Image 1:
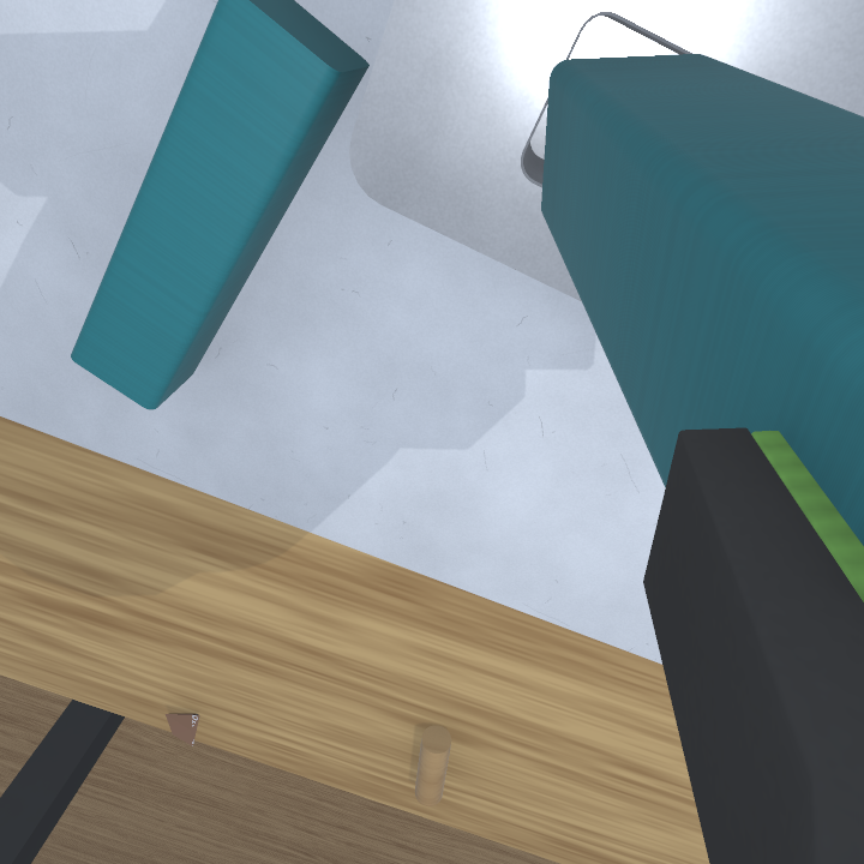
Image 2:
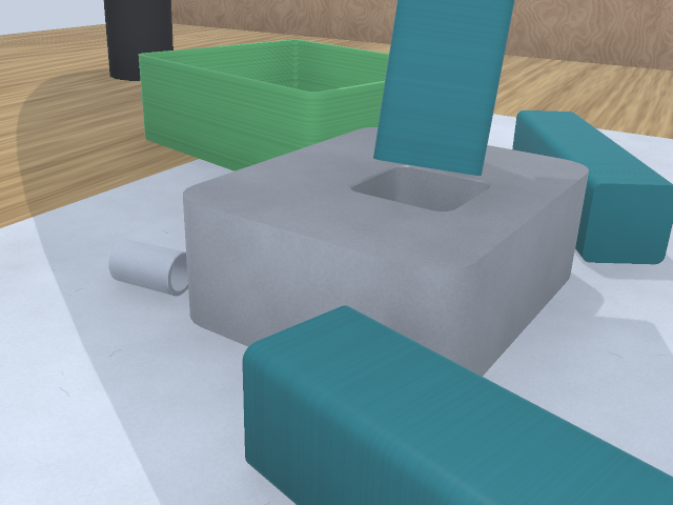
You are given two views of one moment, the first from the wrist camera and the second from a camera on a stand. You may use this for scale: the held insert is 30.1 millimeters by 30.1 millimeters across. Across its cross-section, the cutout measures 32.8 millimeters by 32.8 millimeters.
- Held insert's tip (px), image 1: (621,143)
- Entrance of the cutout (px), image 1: (623,130)
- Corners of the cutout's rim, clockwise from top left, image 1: (593,6), (744,84), (648,237), (515,171)
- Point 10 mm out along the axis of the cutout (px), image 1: (626,137)
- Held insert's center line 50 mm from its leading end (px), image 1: (711,233)
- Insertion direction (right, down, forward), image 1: [0.18, -0.53, 0.83]
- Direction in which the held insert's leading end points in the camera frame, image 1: [-0.01, -0.60, 0.80]
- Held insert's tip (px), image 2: (428,162)
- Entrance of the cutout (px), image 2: (421,186)
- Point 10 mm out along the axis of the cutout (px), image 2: (423,153)
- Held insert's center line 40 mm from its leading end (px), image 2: (452,20)
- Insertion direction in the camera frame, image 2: [-0.03, 0.92, 0.39]
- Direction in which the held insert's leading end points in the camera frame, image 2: [-0.14, 0.96, 0.23]
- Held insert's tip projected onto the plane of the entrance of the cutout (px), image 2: (426,187)
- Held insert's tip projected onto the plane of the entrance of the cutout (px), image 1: (619,138)
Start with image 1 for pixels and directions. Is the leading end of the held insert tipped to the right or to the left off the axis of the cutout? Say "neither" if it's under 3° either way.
Left
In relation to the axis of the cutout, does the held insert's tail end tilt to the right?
Yes
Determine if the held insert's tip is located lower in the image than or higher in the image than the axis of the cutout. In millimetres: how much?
Lower, 1.4 mm
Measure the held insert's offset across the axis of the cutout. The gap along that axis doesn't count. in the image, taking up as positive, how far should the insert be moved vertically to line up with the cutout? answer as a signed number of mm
+1.4 mm
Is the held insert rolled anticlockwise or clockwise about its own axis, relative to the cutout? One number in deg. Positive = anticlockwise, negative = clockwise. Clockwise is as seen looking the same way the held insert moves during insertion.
25
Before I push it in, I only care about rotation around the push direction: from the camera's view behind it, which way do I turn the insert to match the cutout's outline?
Clockwise
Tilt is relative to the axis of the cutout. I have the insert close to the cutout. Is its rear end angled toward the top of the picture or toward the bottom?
Bottom
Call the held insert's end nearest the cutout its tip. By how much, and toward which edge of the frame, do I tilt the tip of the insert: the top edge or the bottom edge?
4° toward the bottom edge
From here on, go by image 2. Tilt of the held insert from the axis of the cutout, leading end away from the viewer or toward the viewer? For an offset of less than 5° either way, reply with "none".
Toward
